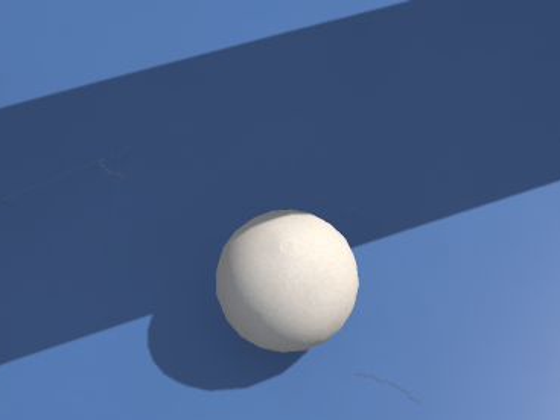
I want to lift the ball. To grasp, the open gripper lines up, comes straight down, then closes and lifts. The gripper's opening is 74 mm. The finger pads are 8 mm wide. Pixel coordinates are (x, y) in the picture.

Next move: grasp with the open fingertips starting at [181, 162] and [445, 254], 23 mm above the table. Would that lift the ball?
No.
